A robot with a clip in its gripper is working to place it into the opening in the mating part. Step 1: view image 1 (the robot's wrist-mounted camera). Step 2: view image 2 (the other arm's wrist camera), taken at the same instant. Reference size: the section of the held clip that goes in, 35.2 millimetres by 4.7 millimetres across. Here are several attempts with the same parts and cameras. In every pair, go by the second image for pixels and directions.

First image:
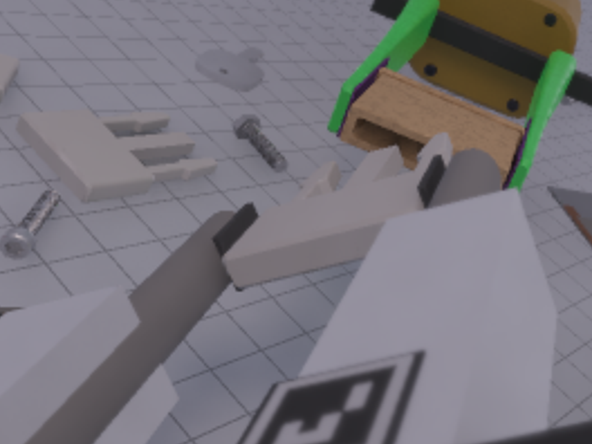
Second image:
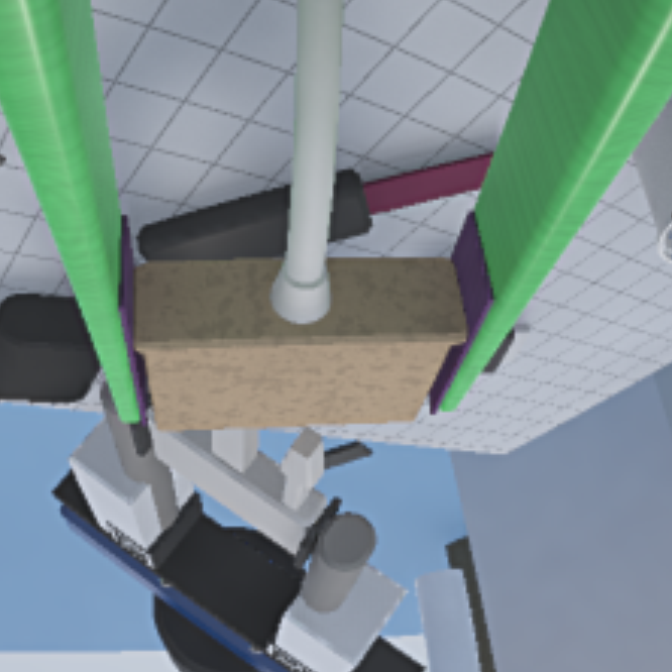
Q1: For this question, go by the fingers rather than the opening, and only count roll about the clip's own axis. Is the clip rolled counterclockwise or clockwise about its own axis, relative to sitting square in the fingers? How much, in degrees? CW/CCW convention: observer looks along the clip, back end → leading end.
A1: 0°
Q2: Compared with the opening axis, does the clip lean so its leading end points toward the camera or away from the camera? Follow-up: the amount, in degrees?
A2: 0°
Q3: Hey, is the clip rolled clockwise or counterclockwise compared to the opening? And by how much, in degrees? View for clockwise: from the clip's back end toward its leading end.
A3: 39° counterclockwise
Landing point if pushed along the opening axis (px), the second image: (235, 385)
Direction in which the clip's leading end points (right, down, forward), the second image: [0.02, -0.42, -0.91]

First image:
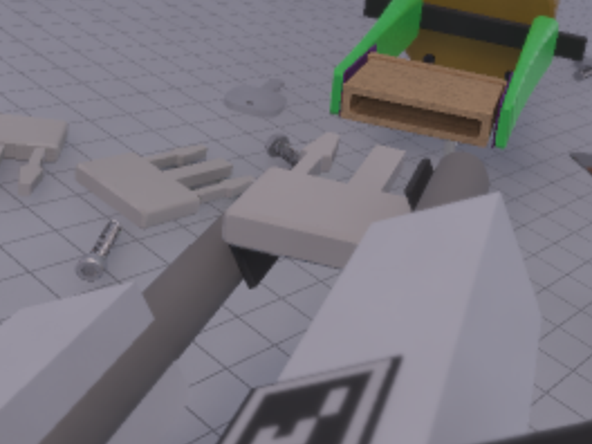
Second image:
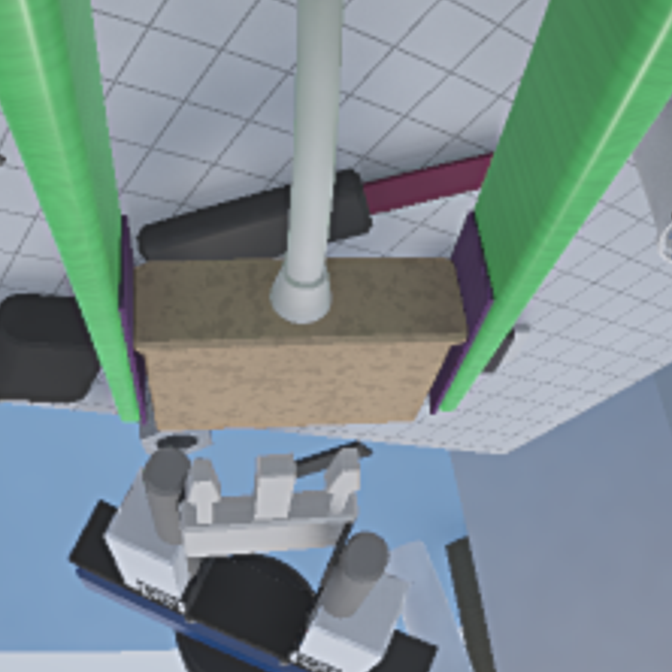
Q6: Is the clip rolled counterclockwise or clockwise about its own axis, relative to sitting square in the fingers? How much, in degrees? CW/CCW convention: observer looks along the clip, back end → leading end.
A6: 29° clockwise
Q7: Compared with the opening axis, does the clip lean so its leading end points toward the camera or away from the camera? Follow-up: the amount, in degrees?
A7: 0°
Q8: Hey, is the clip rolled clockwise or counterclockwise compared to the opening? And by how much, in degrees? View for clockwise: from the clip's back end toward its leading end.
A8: 2° clockwise
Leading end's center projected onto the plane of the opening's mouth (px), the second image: (287, 397)
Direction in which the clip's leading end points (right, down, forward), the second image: [0.03, -0.42, -0.91]

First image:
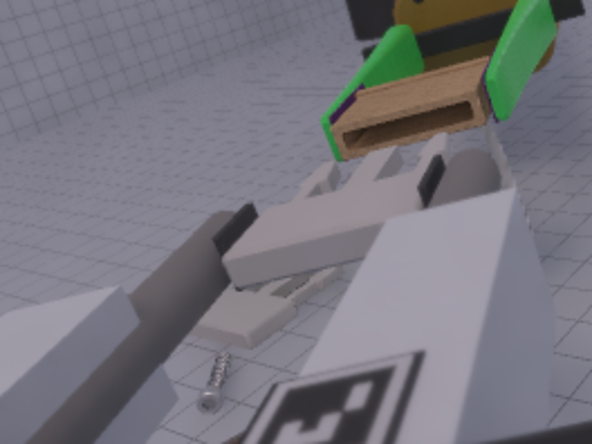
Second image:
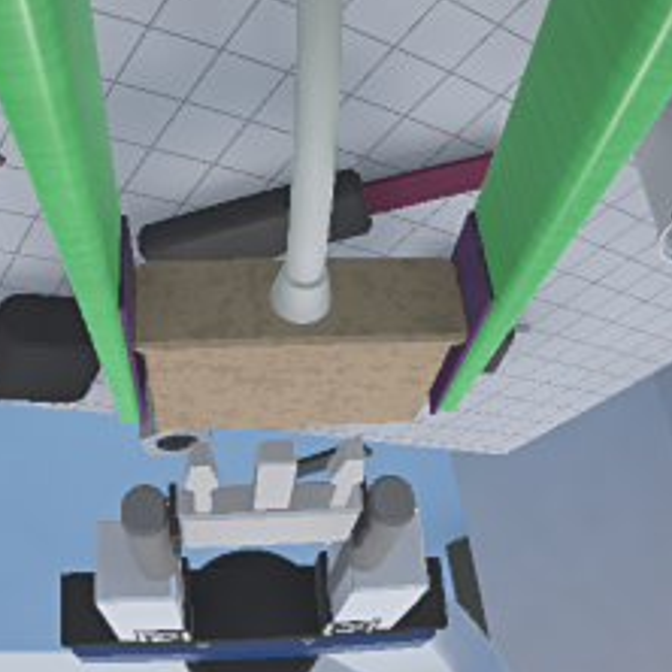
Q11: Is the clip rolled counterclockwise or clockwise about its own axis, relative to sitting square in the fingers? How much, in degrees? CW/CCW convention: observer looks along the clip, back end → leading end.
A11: 0°
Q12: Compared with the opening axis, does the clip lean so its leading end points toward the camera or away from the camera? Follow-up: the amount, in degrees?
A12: 0°
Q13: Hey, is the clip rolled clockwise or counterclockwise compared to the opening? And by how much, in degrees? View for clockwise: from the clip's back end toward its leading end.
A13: 0°
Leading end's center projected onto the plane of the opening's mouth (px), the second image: (285, 398)
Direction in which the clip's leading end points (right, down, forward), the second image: [0.03, -0.42, -0.91]

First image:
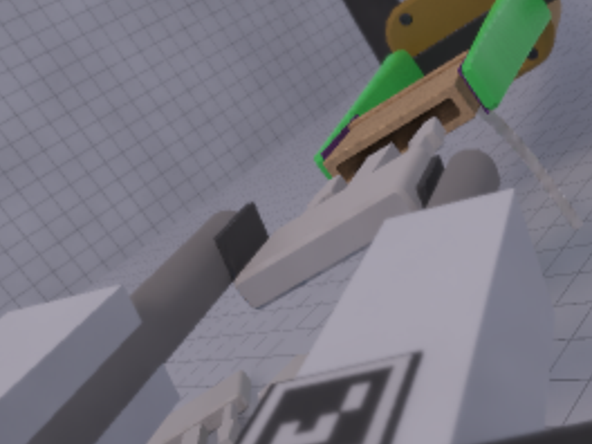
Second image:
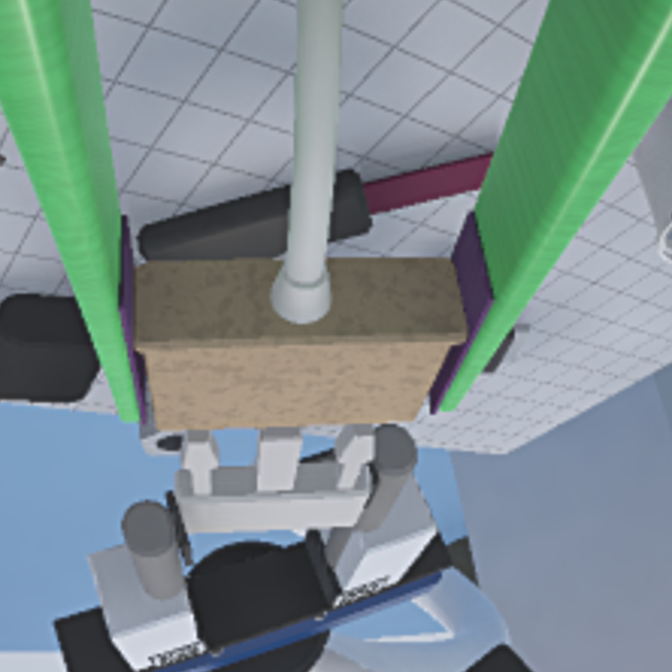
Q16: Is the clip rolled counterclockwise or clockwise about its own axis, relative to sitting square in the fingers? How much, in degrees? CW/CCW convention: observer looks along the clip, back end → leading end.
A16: 16° counterclockwise
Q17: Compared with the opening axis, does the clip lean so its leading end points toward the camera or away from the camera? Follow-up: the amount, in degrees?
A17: 0°
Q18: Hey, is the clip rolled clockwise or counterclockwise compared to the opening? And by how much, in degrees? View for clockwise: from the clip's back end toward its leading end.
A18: 0°
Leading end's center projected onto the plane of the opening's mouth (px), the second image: (285, 398)
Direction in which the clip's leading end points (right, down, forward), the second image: [0.03, -0.42, -0.91]
